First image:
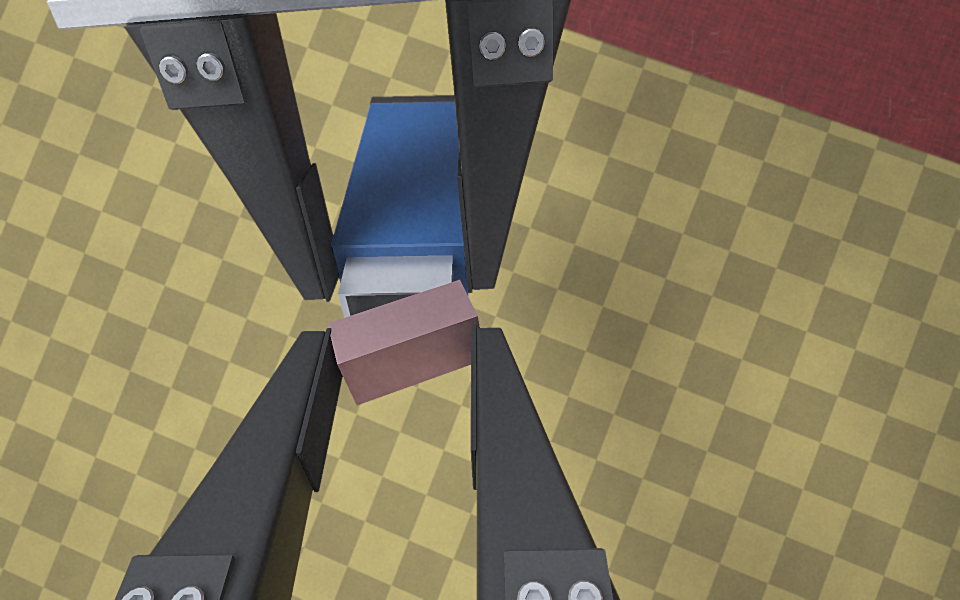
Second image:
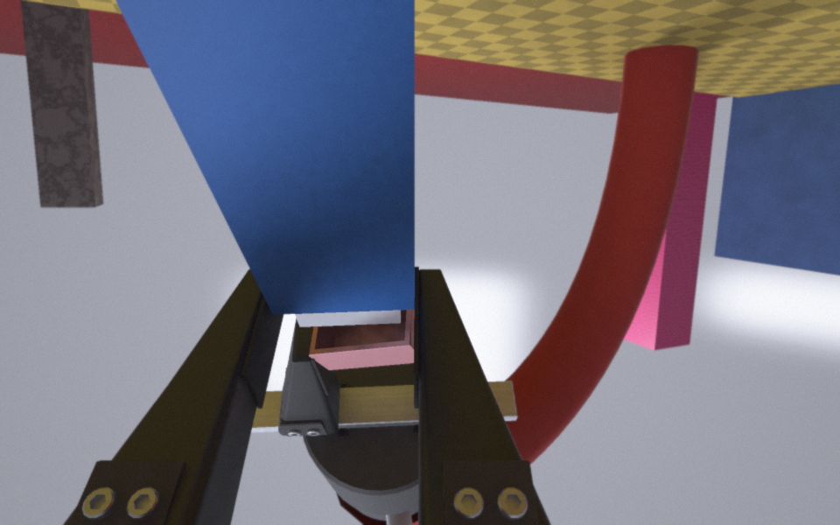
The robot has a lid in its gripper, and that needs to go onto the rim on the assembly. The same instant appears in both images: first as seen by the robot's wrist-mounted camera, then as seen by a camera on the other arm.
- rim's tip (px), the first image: [397, 309]
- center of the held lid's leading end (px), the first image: [401, 322]
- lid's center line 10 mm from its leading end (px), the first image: [411, 350]
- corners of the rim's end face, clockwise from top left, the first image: [337, 293], [451, 291], [453, 324], [346, 326]
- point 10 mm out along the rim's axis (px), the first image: [393, 336]
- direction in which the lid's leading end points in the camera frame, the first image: [-0.34, -0.66, 0.67]
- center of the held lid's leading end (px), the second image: [360, 325]
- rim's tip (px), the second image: [351, 306]
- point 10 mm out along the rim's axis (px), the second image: [354, 320]
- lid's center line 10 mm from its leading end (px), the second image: [373, 337]
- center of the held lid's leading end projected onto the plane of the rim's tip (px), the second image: [358, 314]
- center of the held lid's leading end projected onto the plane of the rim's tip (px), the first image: [404, 302]

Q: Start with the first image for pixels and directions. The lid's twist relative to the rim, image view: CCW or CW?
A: CCW

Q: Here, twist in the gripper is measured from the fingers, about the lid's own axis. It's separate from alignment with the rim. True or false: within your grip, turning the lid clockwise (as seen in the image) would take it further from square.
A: False

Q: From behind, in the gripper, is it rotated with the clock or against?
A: against

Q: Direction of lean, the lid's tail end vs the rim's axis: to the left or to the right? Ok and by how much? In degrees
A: 19.3° right

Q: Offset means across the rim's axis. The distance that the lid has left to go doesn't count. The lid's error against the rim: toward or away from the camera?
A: Toward

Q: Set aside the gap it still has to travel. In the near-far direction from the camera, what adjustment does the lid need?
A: Move it farther from the camera.

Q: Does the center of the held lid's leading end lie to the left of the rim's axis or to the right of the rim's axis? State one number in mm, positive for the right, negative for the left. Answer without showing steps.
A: 1.6

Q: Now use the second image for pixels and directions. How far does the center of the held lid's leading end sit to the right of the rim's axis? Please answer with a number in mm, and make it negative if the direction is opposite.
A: 1.6

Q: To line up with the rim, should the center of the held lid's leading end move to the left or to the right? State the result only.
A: left
